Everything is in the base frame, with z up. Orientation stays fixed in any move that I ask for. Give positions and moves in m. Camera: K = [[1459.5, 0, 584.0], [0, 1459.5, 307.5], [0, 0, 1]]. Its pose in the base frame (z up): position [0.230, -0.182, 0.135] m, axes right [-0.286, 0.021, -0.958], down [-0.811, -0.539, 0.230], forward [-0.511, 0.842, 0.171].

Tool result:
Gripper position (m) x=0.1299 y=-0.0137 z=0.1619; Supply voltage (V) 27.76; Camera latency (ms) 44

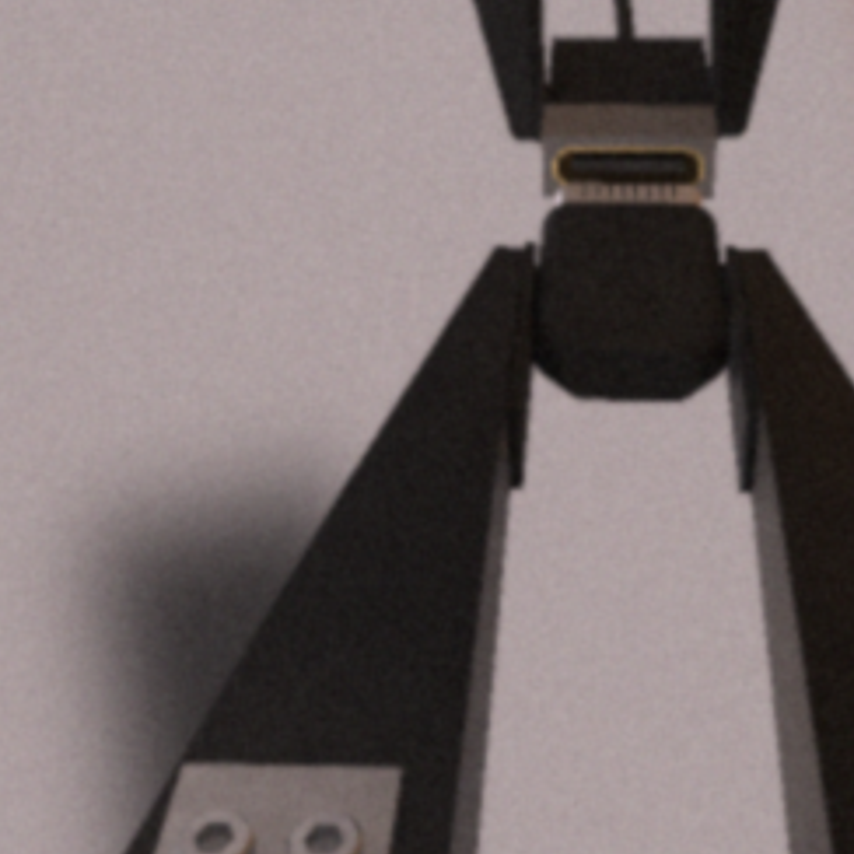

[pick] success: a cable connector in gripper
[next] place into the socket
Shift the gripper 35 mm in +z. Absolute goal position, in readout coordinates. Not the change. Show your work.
Now at x=0.1299 y=-0.0137 z=0.1619
Move by x=0.0000 y=0.0000 z=0.0350
x: 0.1299 + 0.0000 = 0.1299
y: -0.0137 + 0.0000 = -0.0137
z: 0.1619 + 0.0350 = 0.1969
=> x=0.1299 y=-0.0137 z=0.1969
